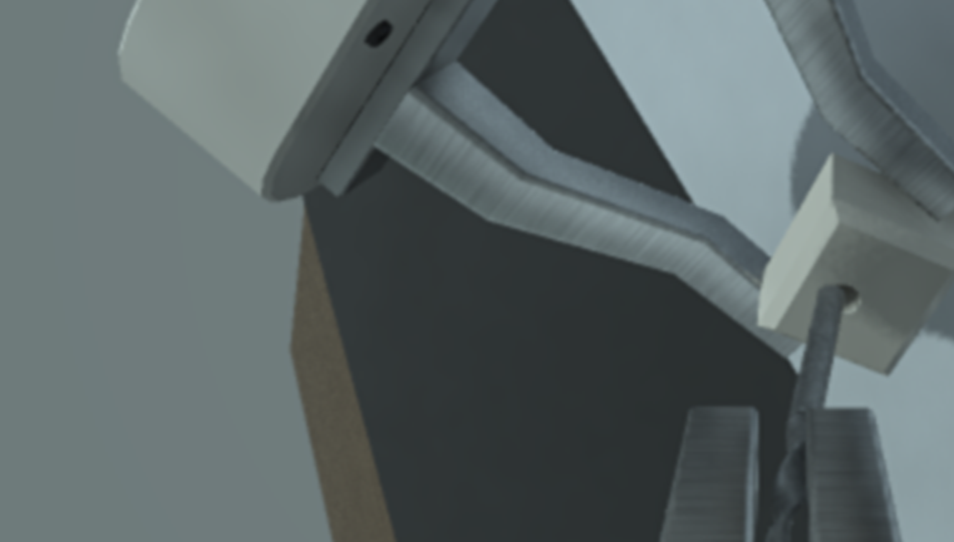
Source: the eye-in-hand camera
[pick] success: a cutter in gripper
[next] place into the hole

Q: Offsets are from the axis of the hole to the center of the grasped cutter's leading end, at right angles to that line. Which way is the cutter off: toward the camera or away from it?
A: Toward the camera, 4.5 mm.

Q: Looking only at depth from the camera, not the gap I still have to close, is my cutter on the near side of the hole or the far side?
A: It's on the near side.

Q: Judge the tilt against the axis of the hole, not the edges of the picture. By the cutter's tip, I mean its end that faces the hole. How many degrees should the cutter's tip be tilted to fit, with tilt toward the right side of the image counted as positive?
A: -8°

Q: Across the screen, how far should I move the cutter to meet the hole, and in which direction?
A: 1.7 mm to the right

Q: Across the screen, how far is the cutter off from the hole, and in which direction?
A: 1.7 mm to the left

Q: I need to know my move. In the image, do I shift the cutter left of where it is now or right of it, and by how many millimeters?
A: Right of it, 1.7 mm
